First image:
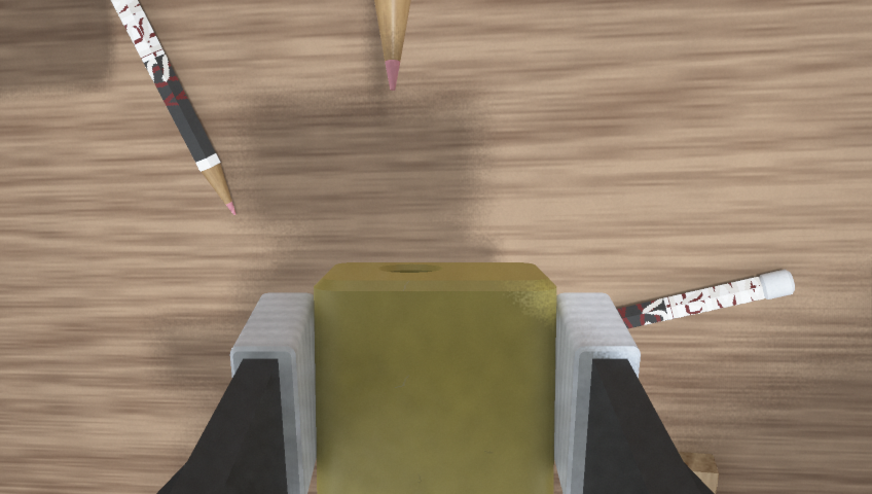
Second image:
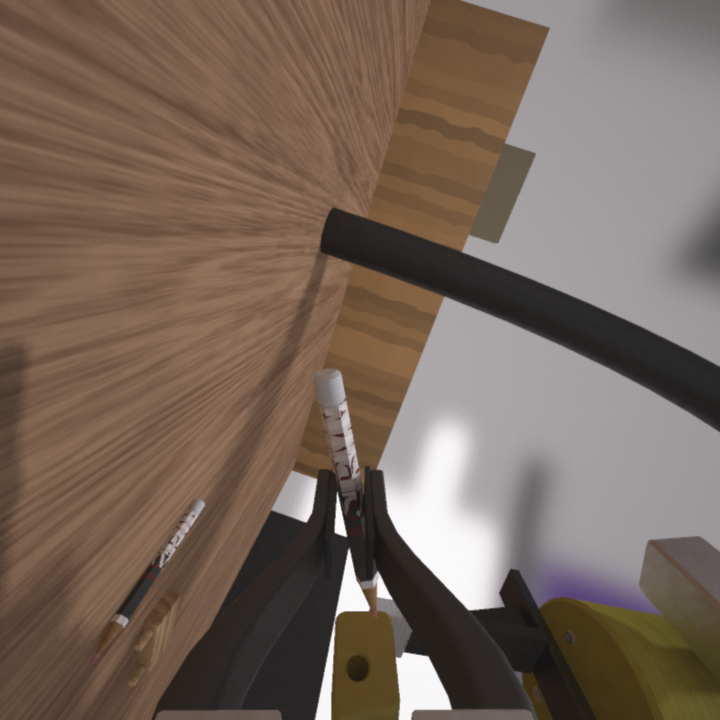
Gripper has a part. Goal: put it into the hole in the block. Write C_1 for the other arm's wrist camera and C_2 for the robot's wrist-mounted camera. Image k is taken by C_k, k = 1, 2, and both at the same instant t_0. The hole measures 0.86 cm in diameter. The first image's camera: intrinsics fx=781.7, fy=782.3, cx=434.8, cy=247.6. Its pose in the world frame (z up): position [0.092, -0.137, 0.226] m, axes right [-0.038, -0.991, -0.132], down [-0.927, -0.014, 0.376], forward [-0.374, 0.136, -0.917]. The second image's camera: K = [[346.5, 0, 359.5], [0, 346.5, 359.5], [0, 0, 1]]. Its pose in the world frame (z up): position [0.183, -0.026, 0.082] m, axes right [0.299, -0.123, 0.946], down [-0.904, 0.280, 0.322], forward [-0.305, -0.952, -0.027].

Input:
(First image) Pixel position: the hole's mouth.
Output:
(410, 268)
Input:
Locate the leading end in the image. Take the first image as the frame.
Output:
(392, 89)
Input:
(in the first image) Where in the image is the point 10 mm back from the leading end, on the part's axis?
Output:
(392, 24)
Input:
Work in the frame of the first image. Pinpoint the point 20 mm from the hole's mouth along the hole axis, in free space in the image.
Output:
(409, 141)
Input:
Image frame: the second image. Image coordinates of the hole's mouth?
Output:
(357, 666)
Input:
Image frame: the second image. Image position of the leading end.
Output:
(375, 616)
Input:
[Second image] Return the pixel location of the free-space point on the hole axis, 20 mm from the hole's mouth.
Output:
(358, 625)
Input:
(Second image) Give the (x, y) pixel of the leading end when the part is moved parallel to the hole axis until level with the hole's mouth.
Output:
(372, 673)
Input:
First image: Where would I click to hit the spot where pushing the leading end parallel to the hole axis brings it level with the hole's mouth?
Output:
(393, 272)
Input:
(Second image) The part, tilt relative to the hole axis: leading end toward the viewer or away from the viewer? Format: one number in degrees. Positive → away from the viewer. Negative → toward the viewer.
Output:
1
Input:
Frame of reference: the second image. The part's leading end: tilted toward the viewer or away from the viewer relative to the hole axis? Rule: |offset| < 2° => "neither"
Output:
neither
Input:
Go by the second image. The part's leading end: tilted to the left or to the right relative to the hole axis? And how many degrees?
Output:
Right, 10°
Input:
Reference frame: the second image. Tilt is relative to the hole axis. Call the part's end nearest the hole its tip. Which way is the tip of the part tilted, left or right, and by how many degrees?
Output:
Right, 10 degrees
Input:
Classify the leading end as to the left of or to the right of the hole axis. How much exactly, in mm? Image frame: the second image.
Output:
Right, 6 mm
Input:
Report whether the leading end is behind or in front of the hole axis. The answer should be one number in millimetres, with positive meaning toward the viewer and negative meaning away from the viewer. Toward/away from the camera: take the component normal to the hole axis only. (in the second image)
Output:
2
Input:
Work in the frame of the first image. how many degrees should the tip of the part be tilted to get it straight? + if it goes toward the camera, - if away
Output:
-11°
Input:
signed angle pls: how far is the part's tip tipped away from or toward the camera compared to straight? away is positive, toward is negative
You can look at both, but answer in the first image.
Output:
-11°
